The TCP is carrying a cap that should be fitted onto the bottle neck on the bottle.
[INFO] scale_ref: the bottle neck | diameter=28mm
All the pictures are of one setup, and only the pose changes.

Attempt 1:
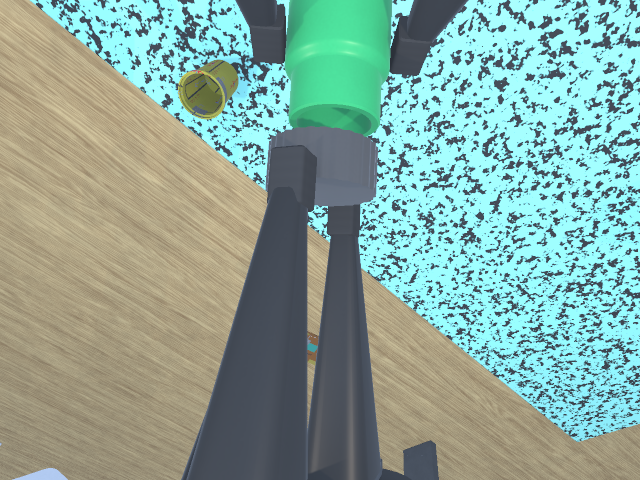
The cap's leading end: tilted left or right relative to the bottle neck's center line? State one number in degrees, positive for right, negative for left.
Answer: 0
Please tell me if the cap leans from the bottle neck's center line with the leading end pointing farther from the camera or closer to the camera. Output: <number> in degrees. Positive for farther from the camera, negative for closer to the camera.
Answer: 0
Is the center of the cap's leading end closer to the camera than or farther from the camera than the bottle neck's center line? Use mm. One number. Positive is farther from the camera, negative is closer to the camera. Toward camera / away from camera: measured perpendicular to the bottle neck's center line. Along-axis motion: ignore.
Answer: -1.8

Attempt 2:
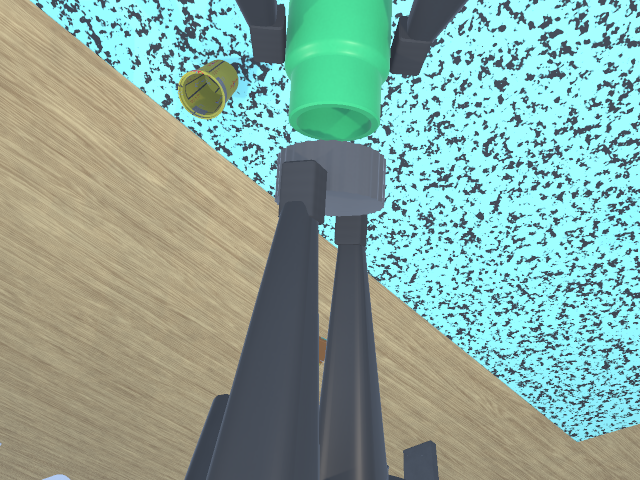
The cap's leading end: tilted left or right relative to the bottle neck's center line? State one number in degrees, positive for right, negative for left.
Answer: 0
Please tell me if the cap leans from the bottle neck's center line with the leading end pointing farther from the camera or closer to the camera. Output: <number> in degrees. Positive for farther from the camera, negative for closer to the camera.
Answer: 0
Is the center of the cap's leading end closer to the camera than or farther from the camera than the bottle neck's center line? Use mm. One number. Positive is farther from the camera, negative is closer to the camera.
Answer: 0.0

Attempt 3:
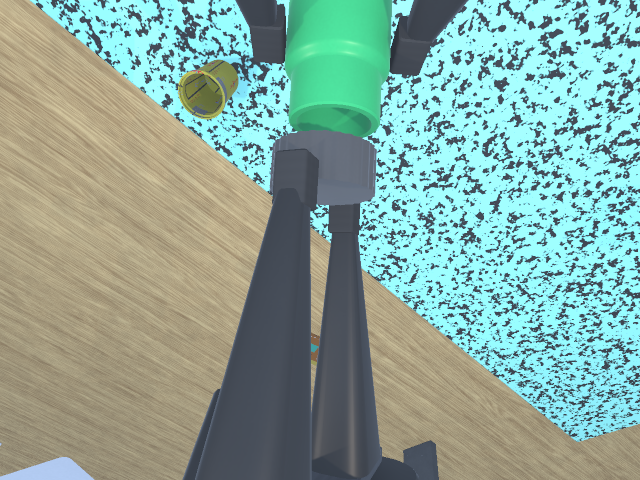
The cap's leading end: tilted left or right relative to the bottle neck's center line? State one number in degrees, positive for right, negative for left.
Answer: 0
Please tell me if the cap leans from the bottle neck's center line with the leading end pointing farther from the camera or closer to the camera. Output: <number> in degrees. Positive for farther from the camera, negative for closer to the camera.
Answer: 0
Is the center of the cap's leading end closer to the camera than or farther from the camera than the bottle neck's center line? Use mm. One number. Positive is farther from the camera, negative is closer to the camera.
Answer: 4.0

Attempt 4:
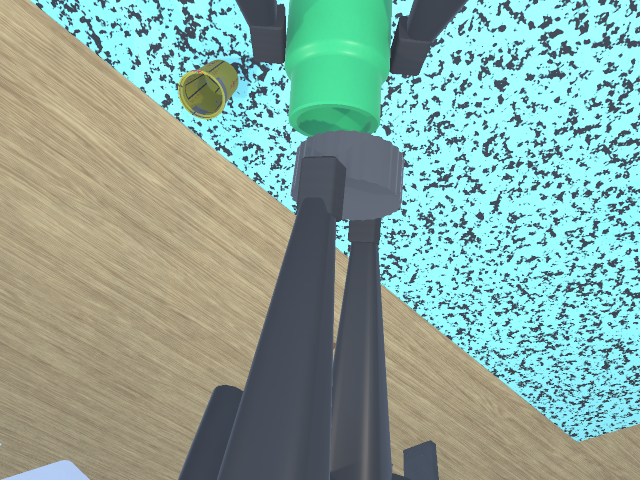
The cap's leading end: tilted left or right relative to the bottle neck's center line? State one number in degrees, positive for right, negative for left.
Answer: 3
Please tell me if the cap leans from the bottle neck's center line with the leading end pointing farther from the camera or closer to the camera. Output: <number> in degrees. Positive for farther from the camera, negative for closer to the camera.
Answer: 8
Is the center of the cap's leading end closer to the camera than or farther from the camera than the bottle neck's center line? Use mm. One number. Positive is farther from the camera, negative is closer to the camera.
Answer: 0.4

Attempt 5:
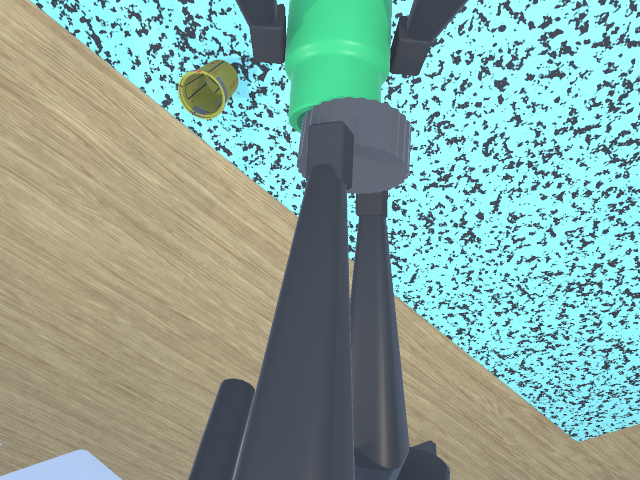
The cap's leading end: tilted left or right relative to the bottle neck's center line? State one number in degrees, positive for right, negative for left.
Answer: 2
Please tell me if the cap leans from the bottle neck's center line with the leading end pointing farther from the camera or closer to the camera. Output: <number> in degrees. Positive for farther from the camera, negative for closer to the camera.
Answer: 8
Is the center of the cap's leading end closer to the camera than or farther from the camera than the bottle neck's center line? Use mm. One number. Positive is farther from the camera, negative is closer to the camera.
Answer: -2.1

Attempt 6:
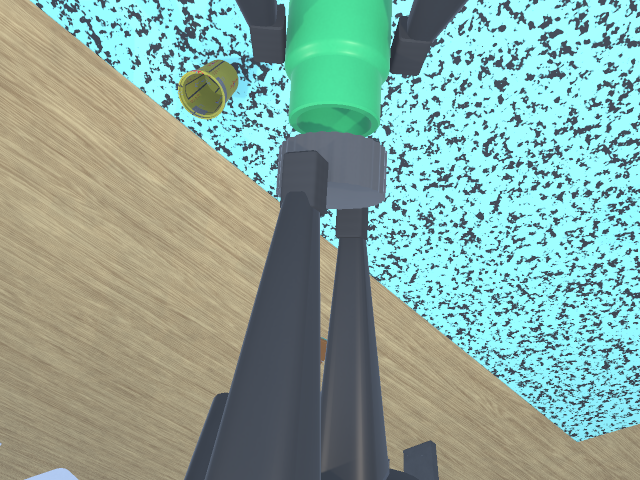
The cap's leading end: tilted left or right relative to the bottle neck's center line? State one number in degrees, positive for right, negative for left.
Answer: 0
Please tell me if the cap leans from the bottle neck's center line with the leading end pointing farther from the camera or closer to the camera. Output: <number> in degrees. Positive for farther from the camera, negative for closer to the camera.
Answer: 0
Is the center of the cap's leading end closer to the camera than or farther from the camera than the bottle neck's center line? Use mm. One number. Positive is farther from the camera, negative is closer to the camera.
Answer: -0.1

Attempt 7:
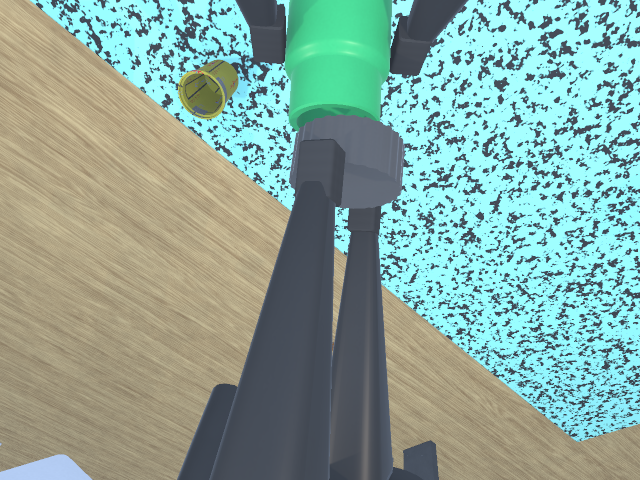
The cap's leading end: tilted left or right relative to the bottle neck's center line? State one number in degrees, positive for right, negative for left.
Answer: 3
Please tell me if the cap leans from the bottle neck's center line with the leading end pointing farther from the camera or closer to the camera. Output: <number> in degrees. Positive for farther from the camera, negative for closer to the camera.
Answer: 8
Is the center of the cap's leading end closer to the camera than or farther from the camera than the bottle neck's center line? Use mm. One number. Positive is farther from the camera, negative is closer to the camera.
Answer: -2.2

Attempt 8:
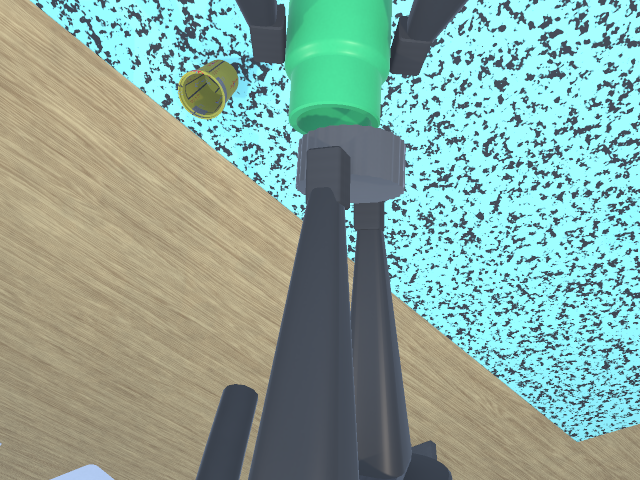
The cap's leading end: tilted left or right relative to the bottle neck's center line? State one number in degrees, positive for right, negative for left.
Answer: 0
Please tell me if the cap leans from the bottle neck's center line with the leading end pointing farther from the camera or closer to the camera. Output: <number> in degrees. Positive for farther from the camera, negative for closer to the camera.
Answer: 0
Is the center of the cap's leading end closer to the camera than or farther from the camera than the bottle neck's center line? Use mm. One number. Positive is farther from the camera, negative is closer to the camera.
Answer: 0.9
